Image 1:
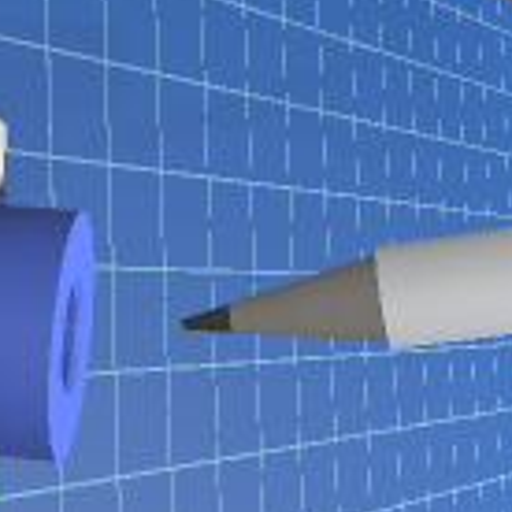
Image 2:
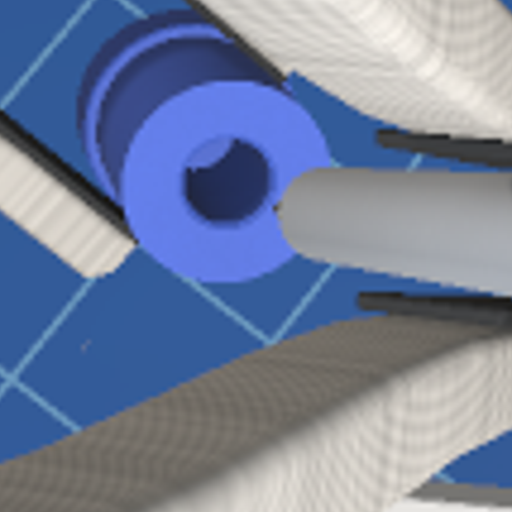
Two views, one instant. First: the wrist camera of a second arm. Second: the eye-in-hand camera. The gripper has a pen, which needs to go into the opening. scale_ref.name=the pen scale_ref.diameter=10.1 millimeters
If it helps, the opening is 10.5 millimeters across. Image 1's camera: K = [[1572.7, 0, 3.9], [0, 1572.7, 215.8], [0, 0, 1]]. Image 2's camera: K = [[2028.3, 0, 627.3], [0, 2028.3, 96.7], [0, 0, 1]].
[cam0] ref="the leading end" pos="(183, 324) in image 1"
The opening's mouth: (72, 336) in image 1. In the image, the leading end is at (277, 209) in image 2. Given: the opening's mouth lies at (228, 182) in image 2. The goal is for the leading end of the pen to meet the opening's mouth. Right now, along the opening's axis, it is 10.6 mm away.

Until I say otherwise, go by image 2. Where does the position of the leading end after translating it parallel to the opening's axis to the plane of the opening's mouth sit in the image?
(261, 185)
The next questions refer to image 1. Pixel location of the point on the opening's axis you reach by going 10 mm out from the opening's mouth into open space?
(172, 346)
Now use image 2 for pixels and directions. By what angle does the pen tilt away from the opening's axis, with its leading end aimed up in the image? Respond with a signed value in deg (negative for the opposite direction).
-14
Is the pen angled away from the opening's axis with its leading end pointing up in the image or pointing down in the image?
down
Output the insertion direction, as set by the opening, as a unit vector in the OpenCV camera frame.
[-0.35, -0.22, 0.91]
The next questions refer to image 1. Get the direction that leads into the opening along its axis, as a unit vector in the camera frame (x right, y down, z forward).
[-0.98, -0.08, 0.20]
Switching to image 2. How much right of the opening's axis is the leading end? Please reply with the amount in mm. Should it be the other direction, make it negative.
+4
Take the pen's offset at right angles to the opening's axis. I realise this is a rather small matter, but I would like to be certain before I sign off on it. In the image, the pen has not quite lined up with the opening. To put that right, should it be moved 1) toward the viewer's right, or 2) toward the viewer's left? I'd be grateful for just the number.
2
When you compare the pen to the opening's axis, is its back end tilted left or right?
right
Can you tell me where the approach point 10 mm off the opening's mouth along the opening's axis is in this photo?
(242, 205)
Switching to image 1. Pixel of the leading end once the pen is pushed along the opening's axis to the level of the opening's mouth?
(79, 314)
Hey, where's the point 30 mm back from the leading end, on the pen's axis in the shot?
(491, 282)
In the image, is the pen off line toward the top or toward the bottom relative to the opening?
Toward the top
